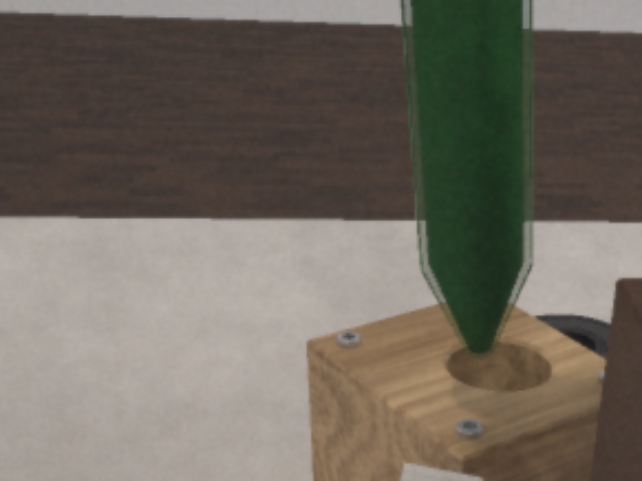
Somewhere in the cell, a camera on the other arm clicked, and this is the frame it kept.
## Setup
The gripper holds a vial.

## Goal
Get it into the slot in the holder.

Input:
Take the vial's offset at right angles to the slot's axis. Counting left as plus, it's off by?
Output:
3.6 mm
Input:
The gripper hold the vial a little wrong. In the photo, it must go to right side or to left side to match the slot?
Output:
Right side
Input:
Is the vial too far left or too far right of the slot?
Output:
left
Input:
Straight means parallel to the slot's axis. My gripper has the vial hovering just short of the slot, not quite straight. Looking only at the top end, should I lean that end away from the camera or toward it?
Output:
Away from the camera.
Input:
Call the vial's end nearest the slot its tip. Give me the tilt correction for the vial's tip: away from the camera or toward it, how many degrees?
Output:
Toward the camera, 4°
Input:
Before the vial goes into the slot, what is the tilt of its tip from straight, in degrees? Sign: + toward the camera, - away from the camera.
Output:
-4°
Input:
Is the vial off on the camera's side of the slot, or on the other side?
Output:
the camera's side
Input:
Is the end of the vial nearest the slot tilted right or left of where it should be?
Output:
right
